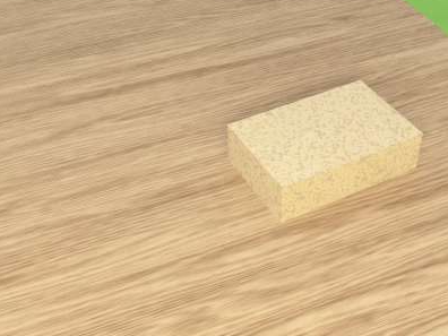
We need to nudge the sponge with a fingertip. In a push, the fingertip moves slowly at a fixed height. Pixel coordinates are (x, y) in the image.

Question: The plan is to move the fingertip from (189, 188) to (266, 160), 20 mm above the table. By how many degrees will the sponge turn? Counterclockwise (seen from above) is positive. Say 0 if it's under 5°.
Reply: 0
